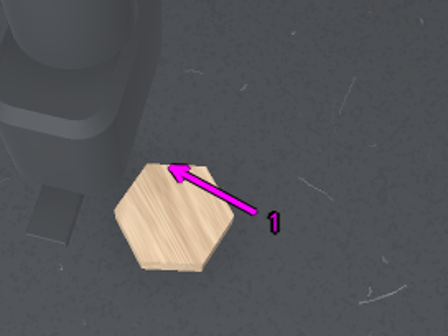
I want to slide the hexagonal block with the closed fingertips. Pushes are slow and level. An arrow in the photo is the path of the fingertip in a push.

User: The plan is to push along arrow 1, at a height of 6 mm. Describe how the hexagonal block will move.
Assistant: It slides, and turns counterclockwise by about 25° (seen from above).
